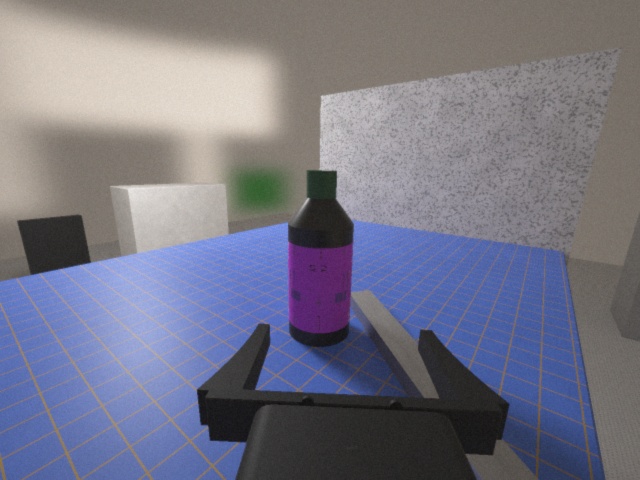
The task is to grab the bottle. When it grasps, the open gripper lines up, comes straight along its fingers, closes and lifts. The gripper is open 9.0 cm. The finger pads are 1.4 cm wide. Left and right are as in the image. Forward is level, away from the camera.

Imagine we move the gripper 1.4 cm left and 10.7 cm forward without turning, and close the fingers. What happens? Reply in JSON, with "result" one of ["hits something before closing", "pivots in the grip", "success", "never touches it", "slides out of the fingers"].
{"result": "success"}

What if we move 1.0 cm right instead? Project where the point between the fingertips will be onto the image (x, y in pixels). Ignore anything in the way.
(360, 336)

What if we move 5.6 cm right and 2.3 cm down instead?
(432, 369)

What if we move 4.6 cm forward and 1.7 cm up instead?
(339, 280)

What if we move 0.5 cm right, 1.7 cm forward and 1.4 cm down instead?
(347, 339)

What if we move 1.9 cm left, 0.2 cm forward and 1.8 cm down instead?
(311, 359)

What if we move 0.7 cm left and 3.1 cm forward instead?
(329, 310)

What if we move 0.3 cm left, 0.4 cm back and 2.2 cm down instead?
(338, 372)
